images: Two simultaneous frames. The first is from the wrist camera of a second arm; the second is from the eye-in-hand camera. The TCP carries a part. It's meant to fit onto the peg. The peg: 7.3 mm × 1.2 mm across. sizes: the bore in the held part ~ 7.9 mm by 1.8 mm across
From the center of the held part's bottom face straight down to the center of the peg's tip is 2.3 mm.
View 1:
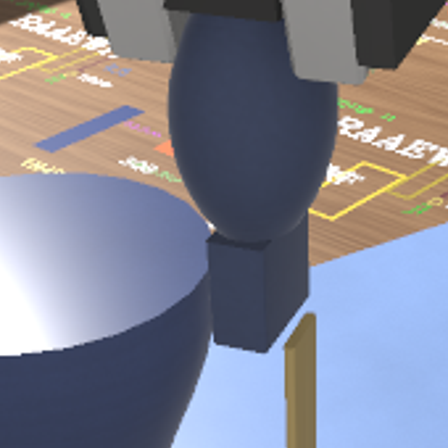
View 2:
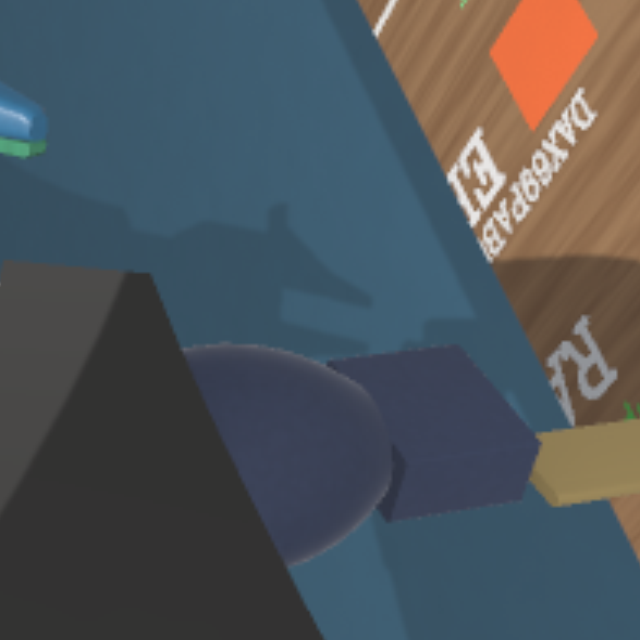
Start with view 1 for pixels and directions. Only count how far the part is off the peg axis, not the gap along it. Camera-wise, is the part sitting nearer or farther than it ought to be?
nearer
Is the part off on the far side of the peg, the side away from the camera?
No
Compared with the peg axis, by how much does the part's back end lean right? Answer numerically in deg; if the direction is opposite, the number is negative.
0.0
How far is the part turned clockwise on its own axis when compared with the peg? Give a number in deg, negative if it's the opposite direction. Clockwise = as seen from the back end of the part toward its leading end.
+2.1
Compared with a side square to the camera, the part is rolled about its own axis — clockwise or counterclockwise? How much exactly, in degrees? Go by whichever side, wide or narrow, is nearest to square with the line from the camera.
23.7 deg clockwise
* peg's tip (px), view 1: [299, 330]
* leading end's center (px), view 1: [262, 320]
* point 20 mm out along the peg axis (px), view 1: [296, 139]
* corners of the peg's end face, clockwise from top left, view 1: [305, 311], [316, 313], [293, 349], [282, 347]
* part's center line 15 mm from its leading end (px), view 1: [256, 177]
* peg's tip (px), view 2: [529, 471]
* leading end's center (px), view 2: [491, 420]
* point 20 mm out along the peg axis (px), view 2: [283, 510]
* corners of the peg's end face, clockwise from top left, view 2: [505, 435], [559, 496], [554, 509], [501, 448]
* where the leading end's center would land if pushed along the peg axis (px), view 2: [517, 416]
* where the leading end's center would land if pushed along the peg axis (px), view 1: [263, 340]
